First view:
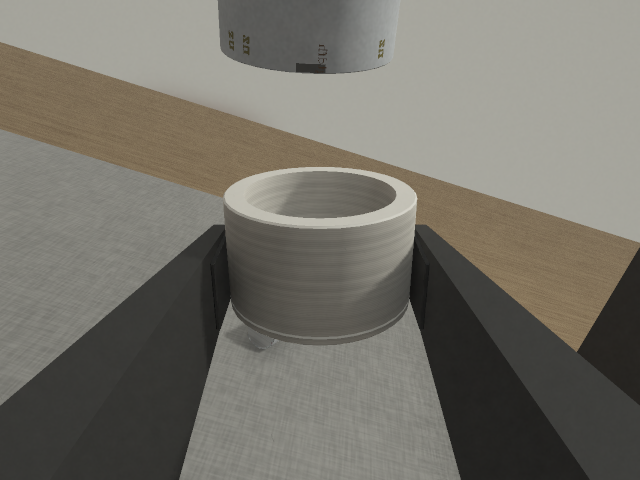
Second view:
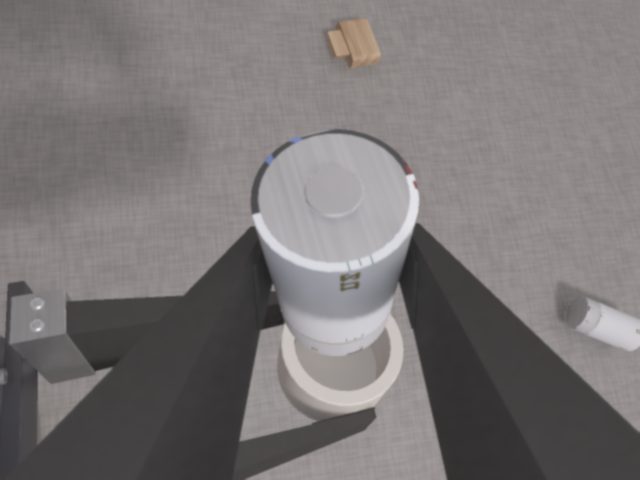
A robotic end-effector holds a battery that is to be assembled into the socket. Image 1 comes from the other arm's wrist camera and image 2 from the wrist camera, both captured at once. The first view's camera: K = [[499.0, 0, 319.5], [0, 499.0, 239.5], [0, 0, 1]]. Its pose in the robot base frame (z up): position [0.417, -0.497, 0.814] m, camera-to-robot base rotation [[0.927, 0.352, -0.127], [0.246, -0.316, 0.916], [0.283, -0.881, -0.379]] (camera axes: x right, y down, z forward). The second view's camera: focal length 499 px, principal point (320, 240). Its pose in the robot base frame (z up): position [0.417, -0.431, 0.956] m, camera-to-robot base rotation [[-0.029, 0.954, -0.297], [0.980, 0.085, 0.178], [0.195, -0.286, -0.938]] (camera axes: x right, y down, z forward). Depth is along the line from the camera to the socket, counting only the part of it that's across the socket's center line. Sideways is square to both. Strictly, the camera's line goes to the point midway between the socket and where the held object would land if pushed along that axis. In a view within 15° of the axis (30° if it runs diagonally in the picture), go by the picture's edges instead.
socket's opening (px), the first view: (319, 191)
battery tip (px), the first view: (307, 51)
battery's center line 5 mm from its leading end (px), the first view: (308, 23)
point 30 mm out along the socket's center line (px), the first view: (319, 52)
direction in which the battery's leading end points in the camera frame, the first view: [-0.05, 0.83, 0.55]
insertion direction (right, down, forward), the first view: [0.00, 0.92, 0.39]
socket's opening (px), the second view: (342, 342)
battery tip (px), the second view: (335, 302)
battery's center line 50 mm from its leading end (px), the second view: (334, 221)
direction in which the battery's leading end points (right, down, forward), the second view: [0.03, 0.46, 0.89]
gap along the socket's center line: 30.4 mm
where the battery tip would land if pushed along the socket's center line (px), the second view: (322, 339)
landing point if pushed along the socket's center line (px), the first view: (308, 200)
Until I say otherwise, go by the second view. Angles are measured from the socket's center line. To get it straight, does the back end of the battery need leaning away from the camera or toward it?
Away from the camera
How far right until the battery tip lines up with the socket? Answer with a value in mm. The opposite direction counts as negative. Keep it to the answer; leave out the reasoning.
6.9
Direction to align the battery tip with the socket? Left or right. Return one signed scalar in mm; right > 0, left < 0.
6.9
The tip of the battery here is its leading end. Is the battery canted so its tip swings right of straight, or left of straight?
Right
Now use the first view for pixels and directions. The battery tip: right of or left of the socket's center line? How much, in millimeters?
left, 2.5 mm
